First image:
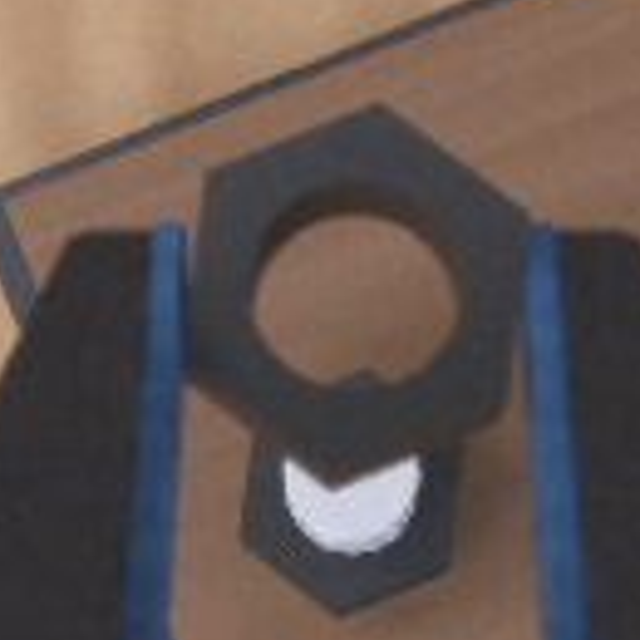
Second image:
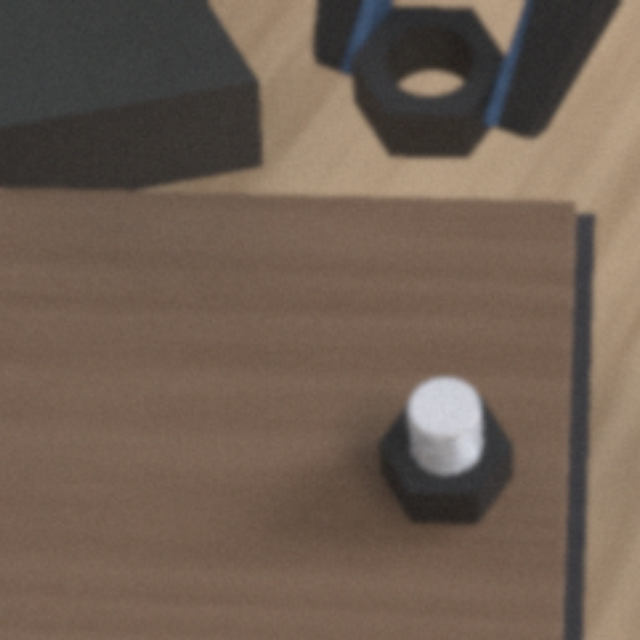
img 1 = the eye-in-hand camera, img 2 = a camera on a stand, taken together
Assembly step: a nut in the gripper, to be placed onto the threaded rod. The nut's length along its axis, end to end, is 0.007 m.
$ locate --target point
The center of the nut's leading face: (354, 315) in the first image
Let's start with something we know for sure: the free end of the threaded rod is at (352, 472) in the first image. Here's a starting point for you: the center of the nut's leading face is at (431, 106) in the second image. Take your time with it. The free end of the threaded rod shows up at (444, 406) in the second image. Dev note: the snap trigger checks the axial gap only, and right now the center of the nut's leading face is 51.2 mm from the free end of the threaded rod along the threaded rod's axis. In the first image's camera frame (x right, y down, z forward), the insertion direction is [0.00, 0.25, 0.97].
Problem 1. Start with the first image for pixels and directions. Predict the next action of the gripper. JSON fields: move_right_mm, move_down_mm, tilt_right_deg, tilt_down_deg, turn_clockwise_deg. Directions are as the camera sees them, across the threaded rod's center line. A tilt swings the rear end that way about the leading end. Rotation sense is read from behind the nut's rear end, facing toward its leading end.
{"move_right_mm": 0.0, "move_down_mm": 0.0, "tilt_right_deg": 0, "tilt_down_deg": 0, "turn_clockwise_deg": 0}
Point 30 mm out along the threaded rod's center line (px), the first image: (353, 393)
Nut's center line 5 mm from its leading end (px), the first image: (355, 292)
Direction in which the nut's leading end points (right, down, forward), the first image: [0.00, 0.25, 0.97]
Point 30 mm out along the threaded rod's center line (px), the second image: (437, 240)
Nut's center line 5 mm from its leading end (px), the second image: (430, 72)
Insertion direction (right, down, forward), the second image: [0.02, 0.46, 0.89]
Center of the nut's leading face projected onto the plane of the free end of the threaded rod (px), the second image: (444, 406)
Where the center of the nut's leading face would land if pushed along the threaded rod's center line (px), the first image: (352, 472)
